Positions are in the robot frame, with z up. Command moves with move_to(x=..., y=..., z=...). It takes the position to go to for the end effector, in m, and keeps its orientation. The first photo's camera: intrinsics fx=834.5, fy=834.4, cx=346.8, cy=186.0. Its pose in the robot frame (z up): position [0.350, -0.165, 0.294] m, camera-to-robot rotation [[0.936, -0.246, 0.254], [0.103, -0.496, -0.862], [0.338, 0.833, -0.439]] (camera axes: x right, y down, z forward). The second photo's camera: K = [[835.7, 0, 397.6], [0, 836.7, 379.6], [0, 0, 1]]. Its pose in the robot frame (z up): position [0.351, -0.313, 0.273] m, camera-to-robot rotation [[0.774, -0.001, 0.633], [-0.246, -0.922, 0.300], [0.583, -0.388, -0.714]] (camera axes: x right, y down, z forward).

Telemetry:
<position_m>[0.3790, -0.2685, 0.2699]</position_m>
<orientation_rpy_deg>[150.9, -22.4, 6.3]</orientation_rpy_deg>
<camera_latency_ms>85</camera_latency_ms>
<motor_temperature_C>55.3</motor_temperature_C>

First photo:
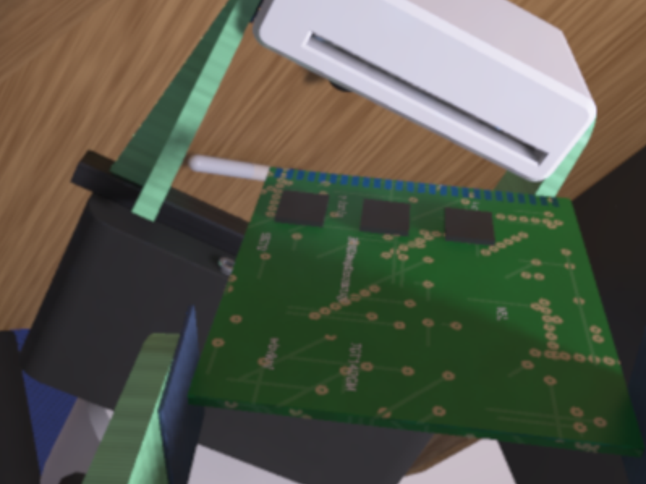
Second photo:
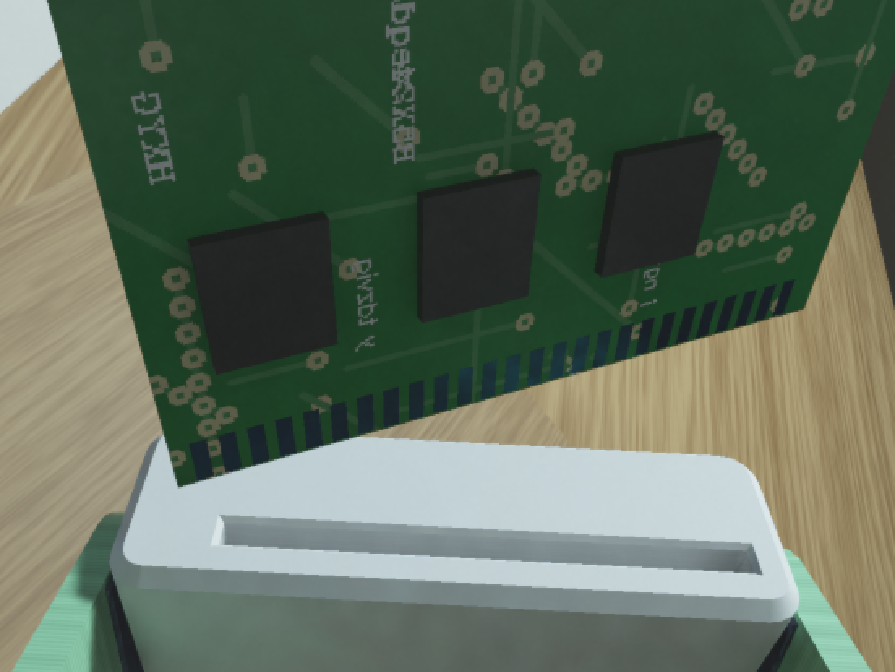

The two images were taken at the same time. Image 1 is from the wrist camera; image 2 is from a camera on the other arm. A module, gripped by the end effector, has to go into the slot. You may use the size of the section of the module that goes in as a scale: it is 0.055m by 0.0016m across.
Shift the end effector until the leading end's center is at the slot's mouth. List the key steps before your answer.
Now at [0.3790, -0.2685, 0.2699]
Move by [0.0134, -0.0090, -0.0225]
x: 0.3790 + 0.0134 = 0.3924
y: -0.2685 - 0.0090 = -0.2775
z: 0.2699 - 0.0225 = 0.2474
Final answer: move_to(x=0.3924, y=-0.2775, z=0.2474)
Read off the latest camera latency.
85 ms
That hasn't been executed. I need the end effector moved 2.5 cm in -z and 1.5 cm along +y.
move_to(x=0.3790, y=-0.2535, z=0.2449)
